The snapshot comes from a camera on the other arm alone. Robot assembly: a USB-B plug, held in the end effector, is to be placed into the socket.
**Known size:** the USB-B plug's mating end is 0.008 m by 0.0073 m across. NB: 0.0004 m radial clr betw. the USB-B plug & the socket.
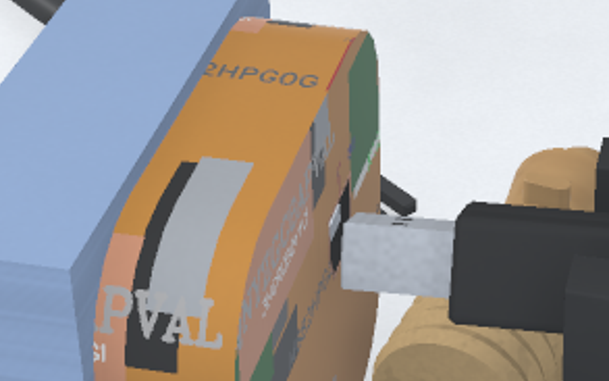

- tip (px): (347,250)
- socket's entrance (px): (340,229)
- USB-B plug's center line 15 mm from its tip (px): (485,263)
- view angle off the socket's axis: 78 deg
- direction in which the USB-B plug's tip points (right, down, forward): [-0.99, -0.09, 0.07]
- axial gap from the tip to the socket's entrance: 1.7 mm
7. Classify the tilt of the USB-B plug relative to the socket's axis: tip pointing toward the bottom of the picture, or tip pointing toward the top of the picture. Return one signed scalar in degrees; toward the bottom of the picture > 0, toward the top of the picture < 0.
2
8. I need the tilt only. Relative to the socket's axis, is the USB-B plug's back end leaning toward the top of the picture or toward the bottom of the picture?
up
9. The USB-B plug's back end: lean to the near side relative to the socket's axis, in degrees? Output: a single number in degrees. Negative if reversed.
-3
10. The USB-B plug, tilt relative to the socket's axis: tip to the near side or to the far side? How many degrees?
3 deg to the near side
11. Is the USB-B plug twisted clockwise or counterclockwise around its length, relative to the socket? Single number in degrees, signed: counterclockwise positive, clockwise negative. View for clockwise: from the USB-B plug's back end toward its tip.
-27
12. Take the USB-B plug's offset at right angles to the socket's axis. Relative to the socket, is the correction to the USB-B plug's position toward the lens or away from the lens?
Away from the lens
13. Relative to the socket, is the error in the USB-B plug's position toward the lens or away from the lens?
Toward the lens
